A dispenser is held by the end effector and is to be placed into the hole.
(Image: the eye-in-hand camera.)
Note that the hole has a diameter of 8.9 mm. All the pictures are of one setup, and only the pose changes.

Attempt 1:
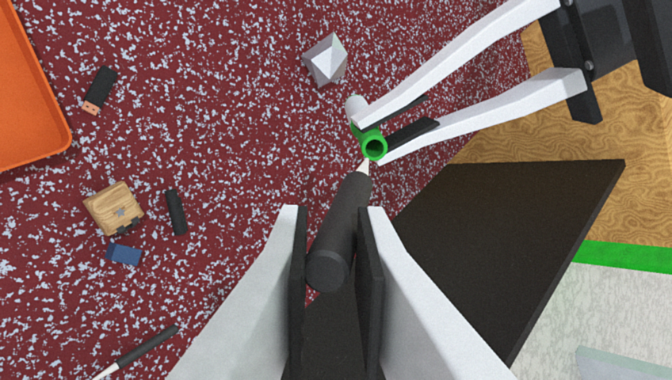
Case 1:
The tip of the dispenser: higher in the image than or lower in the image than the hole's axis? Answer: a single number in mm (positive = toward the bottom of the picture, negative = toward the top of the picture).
-0.3
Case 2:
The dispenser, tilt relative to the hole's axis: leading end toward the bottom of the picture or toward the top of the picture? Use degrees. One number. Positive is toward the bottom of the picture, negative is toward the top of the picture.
+1
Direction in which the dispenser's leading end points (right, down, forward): [0.15, -0.30, 0.94]

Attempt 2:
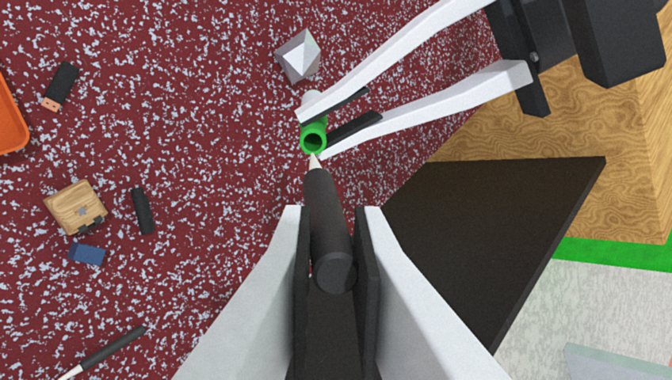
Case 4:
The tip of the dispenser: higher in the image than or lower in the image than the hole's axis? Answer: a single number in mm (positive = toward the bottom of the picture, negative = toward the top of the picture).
+1.8
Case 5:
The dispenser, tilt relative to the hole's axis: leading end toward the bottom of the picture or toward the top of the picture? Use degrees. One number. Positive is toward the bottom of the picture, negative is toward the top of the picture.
0
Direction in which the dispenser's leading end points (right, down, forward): [-0.10, -0.33, 0.94]

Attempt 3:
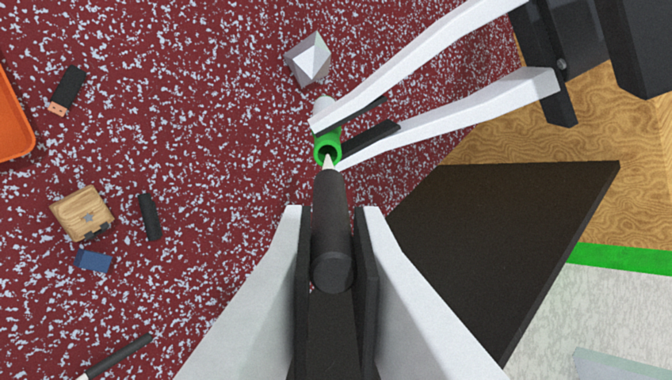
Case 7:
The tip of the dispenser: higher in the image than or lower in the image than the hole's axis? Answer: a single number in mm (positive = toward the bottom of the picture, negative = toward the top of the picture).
0.0
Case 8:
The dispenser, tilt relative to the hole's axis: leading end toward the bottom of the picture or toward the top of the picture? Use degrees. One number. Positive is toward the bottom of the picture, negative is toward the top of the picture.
0
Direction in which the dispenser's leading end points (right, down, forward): [-0.03, -0.32, 0.95]

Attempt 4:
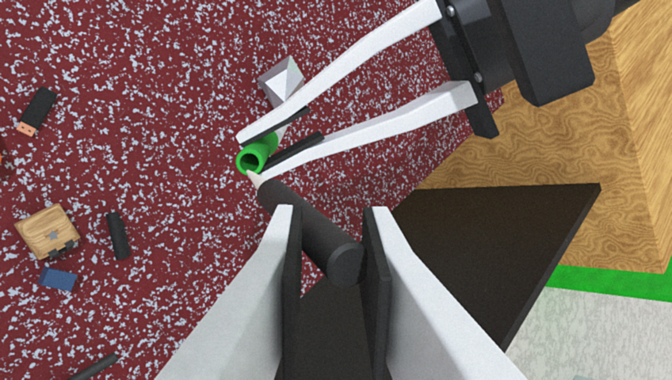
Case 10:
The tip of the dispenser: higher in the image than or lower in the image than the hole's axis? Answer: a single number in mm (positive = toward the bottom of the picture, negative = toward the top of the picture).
+0.6
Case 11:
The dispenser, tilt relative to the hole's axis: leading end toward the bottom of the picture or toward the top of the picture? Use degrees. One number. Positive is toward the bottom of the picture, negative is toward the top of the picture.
0
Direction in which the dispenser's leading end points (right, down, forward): [-0.38, -0.24, 0.89]
